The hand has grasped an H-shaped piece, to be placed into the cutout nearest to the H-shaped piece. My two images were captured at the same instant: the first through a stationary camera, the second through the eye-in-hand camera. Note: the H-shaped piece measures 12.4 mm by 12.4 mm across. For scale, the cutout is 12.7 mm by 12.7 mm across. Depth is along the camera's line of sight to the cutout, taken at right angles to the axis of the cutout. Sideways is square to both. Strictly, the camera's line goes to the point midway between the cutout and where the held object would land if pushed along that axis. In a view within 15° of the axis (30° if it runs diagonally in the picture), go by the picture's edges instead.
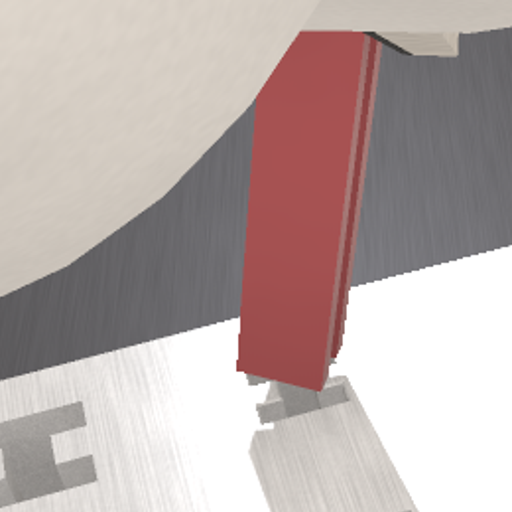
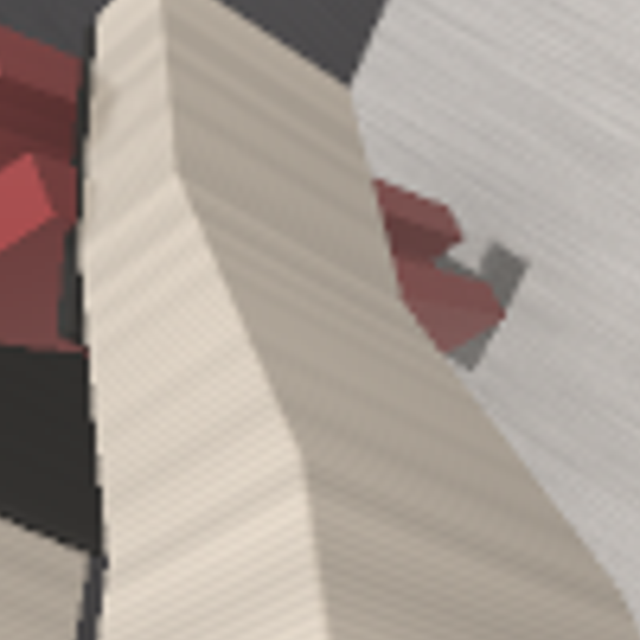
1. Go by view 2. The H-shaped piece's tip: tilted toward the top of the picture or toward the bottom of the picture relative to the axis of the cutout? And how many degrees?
11° down
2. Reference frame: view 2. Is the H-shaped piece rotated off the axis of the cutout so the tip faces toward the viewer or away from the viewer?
away
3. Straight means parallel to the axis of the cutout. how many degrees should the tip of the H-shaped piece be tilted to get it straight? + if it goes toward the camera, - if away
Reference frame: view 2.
+11°
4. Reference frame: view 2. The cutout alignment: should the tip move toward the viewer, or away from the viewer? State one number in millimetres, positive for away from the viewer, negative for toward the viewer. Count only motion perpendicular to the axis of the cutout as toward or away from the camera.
0
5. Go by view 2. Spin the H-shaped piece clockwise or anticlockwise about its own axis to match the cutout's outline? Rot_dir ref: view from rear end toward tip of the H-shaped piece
anticlockwise
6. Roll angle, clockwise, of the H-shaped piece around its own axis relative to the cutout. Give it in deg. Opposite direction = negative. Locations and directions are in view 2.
+28
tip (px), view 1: (290, 357)
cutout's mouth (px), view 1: (296, 383)
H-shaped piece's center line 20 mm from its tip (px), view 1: (303, 236)
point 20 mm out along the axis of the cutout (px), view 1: (270, 273)
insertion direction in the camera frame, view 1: [0.09, 0.67, 0.74]
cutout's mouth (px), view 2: (446, 286)
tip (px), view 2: (422, 294)
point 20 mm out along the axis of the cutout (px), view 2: (340, 322)
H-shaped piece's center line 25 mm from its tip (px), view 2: (308, 268)
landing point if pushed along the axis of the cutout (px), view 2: (447, 285)
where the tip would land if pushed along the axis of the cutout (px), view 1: (296, 383)
